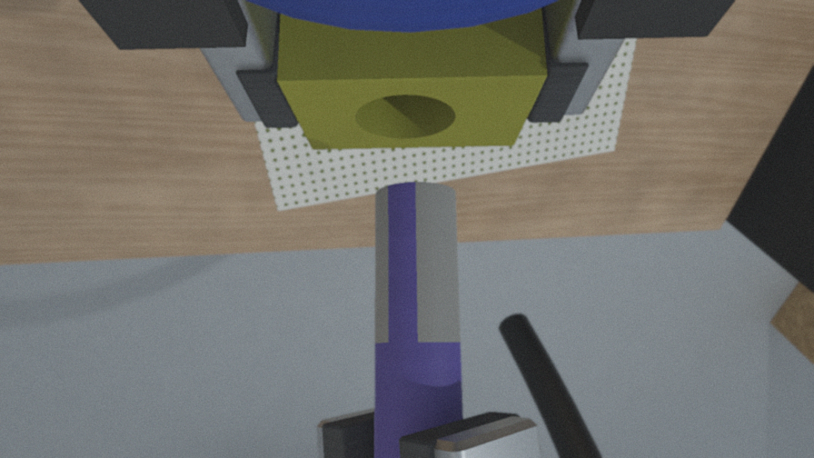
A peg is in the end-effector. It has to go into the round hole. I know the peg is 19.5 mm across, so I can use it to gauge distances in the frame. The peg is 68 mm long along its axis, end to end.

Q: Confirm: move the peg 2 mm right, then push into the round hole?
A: Not yet. That move goes the wrong way. Shift the peg 2 mm left. Then slide it straight in.
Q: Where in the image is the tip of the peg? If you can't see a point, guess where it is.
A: (415,194)
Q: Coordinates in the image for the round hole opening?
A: (405,118)
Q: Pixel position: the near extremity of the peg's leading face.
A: (415,181)
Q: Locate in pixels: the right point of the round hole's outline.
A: (455,117)
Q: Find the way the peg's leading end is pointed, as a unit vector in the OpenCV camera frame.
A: [-0.01, -0.97, 0.24]
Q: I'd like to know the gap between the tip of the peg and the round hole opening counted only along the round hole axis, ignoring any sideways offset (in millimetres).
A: 19
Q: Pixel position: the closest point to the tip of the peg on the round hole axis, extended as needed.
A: (406,192)
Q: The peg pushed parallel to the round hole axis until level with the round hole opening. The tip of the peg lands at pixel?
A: (414,121)
